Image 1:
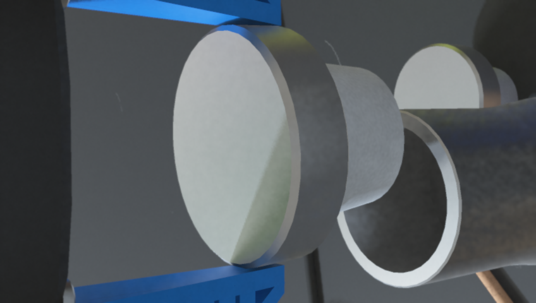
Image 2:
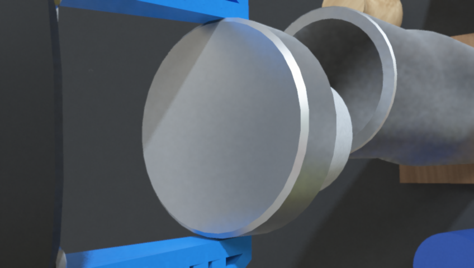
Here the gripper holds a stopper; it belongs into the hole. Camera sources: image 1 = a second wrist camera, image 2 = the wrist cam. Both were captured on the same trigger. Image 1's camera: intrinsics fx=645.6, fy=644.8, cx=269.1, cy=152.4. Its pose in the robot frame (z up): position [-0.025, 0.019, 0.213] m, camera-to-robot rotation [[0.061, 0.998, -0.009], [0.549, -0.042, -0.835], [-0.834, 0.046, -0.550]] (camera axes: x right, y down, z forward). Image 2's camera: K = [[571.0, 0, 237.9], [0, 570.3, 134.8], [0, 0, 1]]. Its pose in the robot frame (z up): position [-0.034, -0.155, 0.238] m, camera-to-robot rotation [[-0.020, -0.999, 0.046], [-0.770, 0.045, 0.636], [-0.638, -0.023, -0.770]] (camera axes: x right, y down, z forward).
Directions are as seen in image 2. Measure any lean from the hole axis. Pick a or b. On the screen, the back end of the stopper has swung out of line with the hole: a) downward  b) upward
b

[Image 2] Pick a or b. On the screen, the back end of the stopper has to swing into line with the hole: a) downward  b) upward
a
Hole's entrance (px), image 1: (389,198)
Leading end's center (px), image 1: (354,135)
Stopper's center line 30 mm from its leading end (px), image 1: (226,148)
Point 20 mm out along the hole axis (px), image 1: (314,206)
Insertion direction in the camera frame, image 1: [0.83, -0.05, 0.55]
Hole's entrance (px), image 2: (323,82)
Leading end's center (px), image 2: (299,136)
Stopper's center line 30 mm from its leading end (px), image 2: (214,126)
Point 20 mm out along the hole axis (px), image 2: (276,73)
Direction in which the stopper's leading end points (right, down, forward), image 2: [0.64, 0.06, 0.77]
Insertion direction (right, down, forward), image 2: [0.64, 0.02, 0.77]
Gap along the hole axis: 10 mm
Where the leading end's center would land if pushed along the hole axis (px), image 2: (321,137)
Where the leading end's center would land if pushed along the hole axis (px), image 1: (389,134)
